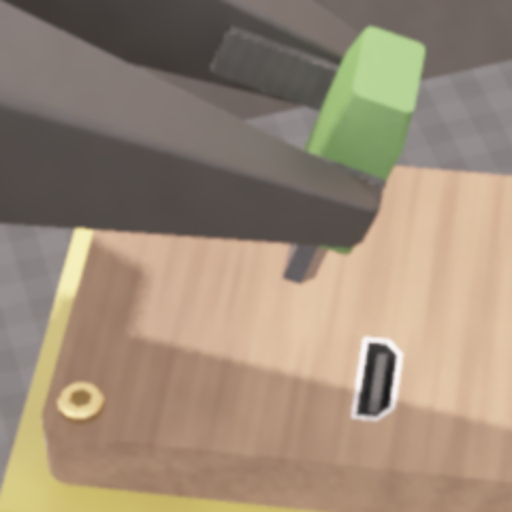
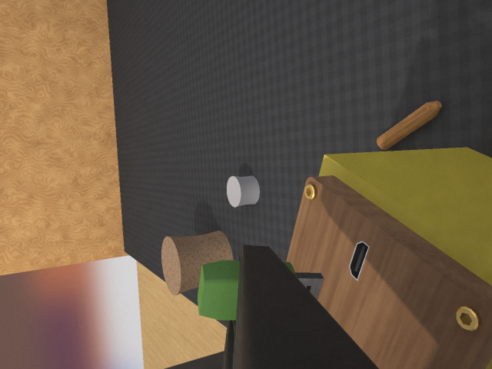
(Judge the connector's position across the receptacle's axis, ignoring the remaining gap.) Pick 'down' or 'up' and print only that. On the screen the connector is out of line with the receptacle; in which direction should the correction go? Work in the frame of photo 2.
up
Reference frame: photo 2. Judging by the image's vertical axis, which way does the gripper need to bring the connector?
Up
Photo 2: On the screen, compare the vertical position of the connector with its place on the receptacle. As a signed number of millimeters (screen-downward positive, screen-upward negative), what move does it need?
-7 mm
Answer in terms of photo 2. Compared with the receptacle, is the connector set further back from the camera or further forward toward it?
Further forward
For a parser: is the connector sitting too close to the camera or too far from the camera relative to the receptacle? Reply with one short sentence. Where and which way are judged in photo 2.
It is too close to the camera.
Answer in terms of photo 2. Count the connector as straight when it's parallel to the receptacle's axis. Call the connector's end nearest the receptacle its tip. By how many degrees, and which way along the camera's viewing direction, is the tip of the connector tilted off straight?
12.8° toward the camera
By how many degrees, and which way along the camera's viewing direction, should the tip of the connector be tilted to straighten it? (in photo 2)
12.8° away from the camera
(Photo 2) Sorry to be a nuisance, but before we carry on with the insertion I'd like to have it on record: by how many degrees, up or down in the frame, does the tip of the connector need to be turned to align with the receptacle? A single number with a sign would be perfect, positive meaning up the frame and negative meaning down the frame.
+12.9°
